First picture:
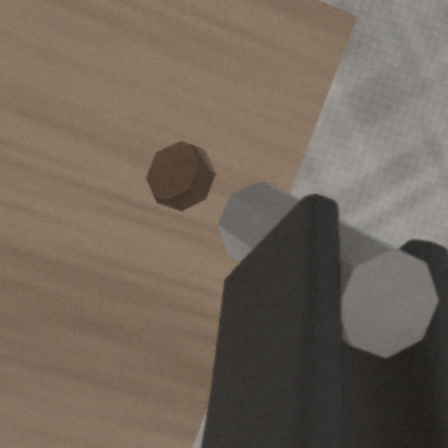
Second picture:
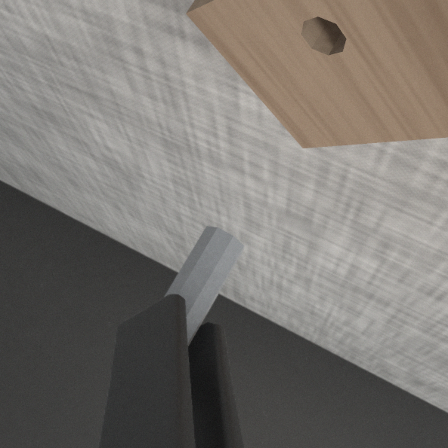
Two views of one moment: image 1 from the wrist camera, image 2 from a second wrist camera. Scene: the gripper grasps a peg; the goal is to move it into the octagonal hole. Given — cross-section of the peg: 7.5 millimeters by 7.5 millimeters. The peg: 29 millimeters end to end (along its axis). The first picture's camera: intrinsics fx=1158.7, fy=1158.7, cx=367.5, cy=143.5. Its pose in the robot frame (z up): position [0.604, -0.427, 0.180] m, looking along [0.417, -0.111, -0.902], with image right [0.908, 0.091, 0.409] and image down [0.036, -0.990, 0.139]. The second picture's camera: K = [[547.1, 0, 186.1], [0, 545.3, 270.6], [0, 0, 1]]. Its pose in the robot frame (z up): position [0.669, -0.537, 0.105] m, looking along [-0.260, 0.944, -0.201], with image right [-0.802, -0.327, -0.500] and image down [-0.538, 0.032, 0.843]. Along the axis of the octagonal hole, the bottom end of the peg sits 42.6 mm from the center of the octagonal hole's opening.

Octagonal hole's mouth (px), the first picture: (181, 176)
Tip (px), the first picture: (258, 223)
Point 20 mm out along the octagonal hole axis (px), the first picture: (227, 204)
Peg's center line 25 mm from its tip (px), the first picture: (365, 289)
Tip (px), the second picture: (225, 238)
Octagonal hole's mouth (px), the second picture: (323, 36)
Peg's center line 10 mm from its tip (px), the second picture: (197, 286)
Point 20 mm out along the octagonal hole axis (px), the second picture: (273, 120)
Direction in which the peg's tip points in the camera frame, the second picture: [0.50, -0.84, 0.20]
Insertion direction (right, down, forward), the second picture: [0.50, -0.84, 0.20]
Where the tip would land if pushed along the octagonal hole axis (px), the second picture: (332, 56)
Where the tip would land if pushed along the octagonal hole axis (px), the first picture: (151, 156)
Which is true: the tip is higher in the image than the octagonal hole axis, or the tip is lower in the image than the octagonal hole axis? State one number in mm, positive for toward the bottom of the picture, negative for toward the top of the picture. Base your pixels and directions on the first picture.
-2.8
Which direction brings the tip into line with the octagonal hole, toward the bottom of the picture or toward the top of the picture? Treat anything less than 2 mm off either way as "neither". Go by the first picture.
Down
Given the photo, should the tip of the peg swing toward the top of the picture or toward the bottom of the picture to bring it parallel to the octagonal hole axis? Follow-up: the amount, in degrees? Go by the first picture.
0.0°
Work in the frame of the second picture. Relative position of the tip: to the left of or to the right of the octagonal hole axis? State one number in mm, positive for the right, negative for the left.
3.3
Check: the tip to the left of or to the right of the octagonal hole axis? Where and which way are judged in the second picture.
Right
